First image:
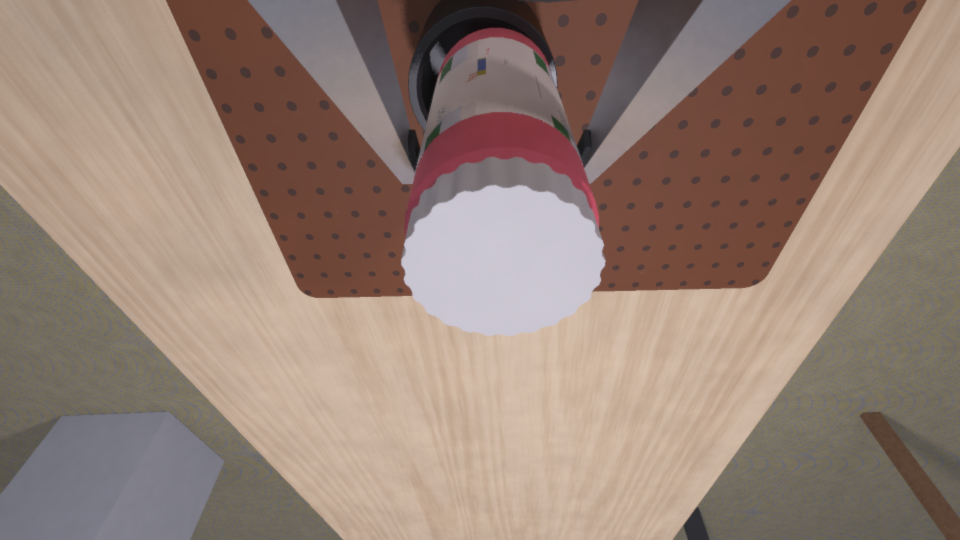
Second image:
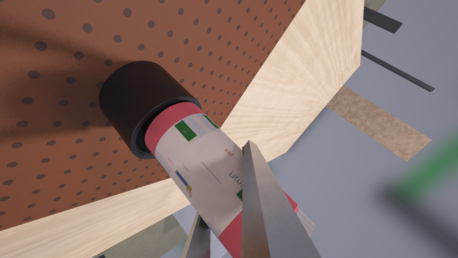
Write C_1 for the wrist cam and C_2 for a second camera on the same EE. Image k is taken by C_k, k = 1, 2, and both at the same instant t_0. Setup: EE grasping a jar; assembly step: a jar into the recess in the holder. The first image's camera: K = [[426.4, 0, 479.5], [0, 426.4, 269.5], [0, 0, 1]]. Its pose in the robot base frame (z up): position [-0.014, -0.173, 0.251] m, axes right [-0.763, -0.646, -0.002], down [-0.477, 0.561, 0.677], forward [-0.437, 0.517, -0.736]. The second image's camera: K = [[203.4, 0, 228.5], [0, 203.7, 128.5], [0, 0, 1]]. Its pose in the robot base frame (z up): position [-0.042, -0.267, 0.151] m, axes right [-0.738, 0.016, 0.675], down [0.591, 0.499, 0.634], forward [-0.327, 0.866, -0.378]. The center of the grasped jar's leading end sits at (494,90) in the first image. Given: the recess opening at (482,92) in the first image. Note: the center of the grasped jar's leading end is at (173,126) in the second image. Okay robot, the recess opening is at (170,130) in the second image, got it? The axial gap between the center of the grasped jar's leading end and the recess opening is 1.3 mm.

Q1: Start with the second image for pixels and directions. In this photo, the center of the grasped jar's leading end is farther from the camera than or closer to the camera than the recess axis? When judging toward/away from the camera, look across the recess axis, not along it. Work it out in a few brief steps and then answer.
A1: The second image: leading end at (173,126), recess at (170,130)
The first image: leading end at (494,90), recess at (482,92)
Let g be the gap along the axis, d the offset away from the second image's camera, and s the offset to the right in the second image
s ≈ 3.7 mm
In the second image it looks -1.1 mm out along the axis: 0.84 g + 0.55 d - 0.01 s = -1.1
In the first image it looks -0.8 mm out along the axis: 0.34 g + 0.79 d + 0.51 s = -0.8
Solving: g = 1.3 mm, d = -4.0 mm
=> Closer

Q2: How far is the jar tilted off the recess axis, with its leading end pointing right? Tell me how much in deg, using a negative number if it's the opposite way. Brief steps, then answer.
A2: Leading end at (173,126)
50 mm back along its center line: (211,169)
If it were straight, that would be at (212,169)
The difference has a component of 0.5 px left
At about 1.39 px/mm, that's 0.5 / 1.39 = 0.4 mm
Its back end leans asin(0.4 / 50) = 0° that way
=> 0

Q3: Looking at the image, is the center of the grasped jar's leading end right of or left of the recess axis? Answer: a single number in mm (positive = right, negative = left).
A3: 3.7

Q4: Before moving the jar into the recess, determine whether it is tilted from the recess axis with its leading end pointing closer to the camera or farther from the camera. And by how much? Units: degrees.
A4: 0°
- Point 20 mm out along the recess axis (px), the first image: (482,110)
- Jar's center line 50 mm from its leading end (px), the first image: (496,140)
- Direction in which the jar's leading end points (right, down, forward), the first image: [0.01, -0.68, 0.74]
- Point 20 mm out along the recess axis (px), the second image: (184,145)
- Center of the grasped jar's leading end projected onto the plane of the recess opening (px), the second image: (172,125)
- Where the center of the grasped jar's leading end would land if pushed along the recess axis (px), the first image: (494,89)

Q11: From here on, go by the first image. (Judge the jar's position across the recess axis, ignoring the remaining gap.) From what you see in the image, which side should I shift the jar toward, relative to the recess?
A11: The left
